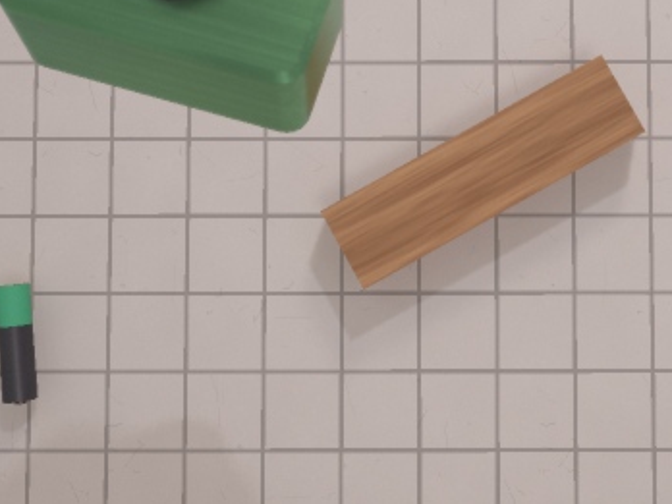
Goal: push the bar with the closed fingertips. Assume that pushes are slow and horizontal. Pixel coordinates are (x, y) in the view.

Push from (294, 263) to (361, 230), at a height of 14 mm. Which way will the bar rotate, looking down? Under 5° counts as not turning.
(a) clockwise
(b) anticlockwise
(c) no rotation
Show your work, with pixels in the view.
In the view, it goes mostly right.
The center of mass is at (482, 173).
The push's line passes through the center of mass.
Pushing right, through the center of mass, slides it with almost no turn.
Answer: c
